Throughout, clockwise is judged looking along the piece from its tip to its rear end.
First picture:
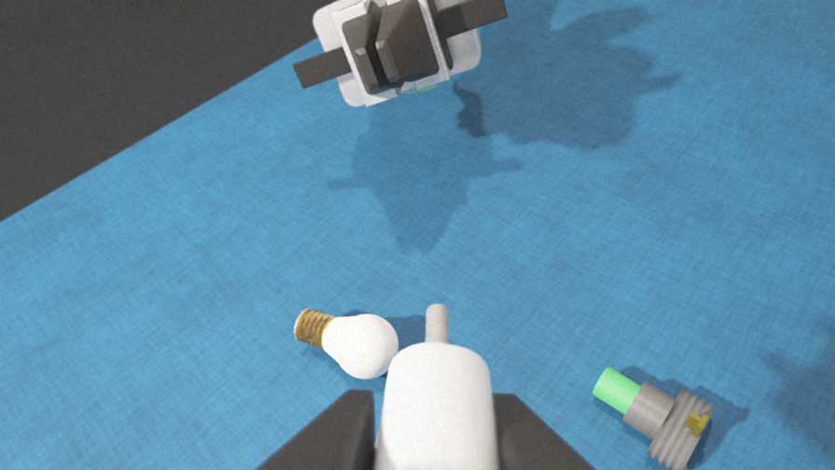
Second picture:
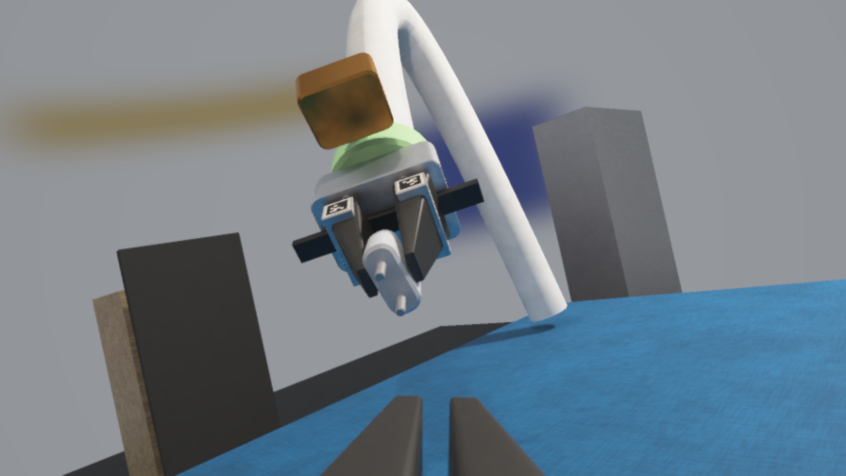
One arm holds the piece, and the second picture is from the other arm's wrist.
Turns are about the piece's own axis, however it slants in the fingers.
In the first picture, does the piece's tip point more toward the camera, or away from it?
Away
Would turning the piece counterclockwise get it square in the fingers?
No
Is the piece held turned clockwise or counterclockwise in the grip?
Counterclockwise
